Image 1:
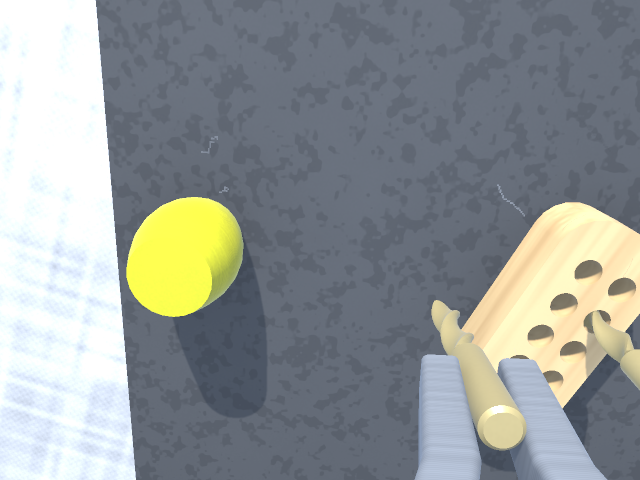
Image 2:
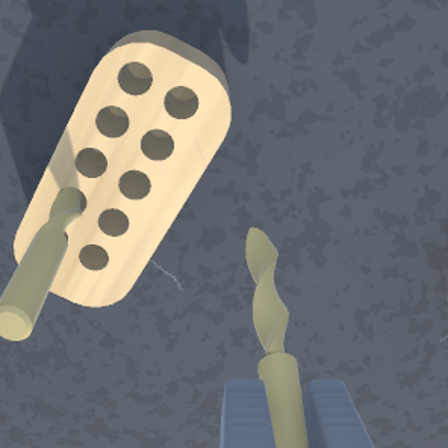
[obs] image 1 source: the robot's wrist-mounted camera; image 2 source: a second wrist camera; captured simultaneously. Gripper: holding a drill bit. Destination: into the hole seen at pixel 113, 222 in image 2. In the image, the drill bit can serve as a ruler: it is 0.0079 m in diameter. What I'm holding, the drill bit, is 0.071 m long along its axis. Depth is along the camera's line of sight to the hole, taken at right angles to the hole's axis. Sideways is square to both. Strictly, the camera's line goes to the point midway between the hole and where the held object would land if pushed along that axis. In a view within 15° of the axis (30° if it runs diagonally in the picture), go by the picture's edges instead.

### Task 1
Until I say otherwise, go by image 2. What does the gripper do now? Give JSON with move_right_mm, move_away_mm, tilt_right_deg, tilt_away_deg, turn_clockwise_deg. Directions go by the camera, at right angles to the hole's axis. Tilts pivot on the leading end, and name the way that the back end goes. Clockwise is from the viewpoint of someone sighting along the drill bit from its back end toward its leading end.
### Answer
{"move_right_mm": -36.8, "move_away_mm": 1.8, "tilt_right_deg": -4, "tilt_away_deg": -11, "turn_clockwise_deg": 0}
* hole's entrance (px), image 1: (563,305)
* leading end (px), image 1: (443,310)
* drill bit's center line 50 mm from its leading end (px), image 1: (477,378)
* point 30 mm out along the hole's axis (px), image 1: (612,360)
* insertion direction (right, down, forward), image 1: [0.04, -0.33, 0.94]
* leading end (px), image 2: (259,237)
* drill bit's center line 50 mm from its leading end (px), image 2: (282,406)
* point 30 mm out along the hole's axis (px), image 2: (92,285)
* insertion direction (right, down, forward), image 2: [0.15, -0.49, 0.86]
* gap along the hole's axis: 4.1 mm
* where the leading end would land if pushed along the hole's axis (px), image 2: (258,229)
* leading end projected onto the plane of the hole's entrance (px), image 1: (440,304)

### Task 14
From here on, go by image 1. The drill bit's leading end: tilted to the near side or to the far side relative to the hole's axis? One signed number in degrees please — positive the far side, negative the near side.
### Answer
11

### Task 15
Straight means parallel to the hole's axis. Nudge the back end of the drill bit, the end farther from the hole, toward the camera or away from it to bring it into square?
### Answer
Away from it
